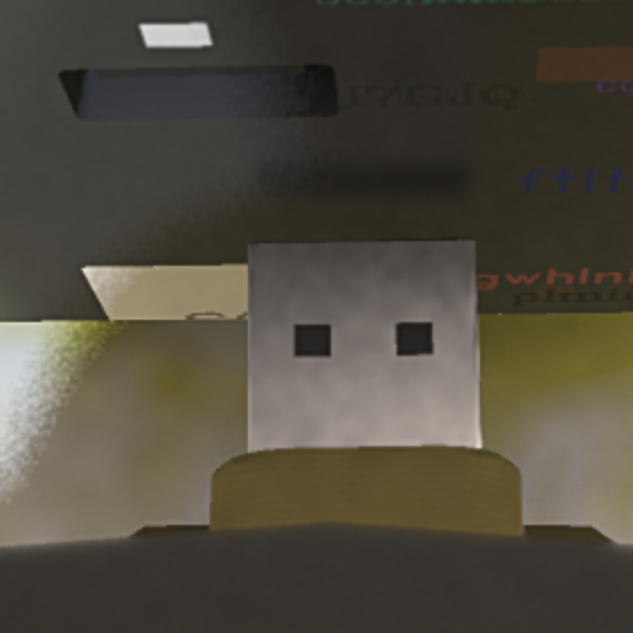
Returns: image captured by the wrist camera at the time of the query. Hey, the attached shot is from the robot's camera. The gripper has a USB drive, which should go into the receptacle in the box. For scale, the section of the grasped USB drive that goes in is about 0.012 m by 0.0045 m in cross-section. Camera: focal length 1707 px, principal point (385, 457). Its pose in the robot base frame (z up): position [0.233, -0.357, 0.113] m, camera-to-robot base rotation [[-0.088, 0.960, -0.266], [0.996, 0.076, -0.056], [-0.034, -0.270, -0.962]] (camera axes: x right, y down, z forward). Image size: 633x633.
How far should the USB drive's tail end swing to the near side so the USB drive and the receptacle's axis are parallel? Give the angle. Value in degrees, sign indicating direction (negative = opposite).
-0.4

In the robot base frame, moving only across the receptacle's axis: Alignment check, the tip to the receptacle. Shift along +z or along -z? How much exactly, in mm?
+z, 14 mm

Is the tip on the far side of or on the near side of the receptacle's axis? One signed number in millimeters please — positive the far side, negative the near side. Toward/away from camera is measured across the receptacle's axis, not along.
14

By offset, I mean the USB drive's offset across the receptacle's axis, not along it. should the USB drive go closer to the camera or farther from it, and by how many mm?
closer to the camera, 14 mm

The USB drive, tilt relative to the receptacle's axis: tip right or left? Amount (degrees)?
left, 0.8 deg

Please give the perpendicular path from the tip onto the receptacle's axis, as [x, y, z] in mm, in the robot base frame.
[0.6, -6.7, 14.3]

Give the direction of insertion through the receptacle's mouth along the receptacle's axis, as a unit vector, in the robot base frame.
[-1.00, -0.09, 0.00]

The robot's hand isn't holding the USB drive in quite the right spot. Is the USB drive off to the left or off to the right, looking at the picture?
It's off to the right.

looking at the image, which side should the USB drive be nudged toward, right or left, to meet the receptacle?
left

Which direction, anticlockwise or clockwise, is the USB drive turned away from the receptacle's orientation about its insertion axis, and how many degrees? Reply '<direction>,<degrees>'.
clockwise,1.9

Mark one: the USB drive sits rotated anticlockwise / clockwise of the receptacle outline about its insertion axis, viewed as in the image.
clockwise

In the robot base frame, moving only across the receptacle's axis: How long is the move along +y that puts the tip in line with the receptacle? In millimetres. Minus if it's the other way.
-7

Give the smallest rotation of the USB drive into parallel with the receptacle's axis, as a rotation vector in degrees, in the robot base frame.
[0, 0, -1]
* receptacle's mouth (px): (201, 93)
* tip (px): (362, 254)
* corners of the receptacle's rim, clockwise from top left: (55, 69), (334, 64), (340, 116), (78, 121)
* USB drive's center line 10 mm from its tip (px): (365, 432)
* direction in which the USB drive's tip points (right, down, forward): [-0.02, -0.96, 0.28]
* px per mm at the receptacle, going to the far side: 10.3
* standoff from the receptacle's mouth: 2 mm
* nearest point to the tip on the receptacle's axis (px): (200, 136)
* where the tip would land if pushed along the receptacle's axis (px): (362, 216)
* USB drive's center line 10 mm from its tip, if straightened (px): (362, 432)
